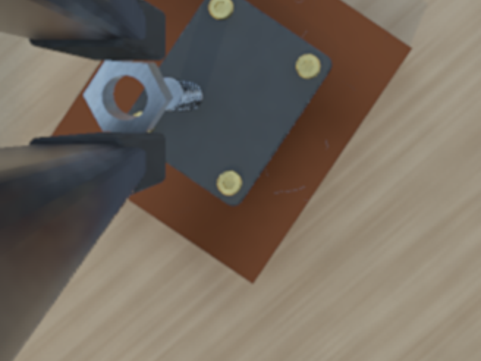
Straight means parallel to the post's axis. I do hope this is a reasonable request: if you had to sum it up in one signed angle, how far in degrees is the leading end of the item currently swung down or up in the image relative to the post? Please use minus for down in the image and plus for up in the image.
+6°
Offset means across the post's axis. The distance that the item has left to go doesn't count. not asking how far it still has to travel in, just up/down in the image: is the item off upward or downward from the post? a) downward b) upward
a
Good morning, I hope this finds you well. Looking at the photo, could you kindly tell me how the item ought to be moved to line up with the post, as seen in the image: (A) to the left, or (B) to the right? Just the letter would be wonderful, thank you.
A
